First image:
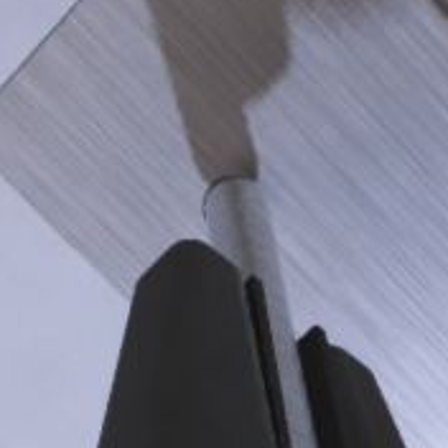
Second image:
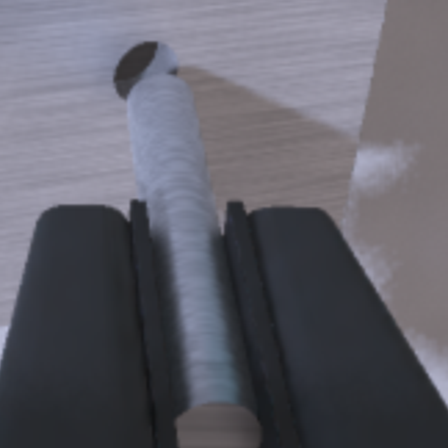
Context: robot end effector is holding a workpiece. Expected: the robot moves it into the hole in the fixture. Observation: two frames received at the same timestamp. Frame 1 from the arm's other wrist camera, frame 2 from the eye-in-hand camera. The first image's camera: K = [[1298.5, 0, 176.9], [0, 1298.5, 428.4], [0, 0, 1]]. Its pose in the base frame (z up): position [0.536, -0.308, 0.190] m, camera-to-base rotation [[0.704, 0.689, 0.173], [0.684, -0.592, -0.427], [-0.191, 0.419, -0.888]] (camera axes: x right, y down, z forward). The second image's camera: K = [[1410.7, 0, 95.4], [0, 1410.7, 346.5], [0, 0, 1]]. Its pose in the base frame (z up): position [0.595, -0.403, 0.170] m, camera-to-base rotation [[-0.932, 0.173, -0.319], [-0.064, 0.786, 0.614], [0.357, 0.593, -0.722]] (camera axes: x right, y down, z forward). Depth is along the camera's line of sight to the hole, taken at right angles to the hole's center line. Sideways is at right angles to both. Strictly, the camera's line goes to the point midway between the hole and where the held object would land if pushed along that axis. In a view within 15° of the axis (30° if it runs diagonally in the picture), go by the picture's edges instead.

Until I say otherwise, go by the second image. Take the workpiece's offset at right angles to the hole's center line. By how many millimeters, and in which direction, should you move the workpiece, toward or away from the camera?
1.0 mm toward the camera

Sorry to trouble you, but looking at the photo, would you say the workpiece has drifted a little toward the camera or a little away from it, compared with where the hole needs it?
away

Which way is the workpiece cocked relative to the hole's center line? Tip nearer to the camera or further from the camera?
further

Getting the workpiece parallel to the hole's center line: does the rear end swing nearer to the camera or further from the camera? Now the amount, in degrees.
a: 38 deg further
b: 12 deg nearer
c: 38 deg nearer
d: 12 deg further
d

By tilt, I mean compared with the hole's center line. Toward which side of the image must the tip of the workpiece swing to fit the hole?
Left

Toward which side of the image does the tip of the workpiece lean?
Right
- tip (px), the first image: (236, 206)
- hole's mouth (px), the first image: (232, 206)
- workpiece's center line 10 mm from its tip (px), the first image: (245, 261)
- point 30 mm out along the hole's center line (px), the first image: (173, 310)
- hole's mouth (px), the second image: (146, 73)
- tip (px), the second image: (160, 104)
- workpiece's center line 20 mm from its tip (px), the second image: (181, 231)
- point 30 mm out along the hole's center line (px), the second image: (303, 258)
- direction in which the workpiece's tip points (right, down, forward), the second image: [-0.04, -0.62, 0.79]
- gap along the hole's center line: 3.5 mm
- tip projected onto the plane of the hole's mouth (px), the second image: (145, 86)
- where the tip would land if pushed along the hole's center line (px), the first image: (241, 197)

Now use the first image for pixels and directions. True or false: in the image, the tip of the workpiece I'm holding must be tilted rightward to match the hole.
True
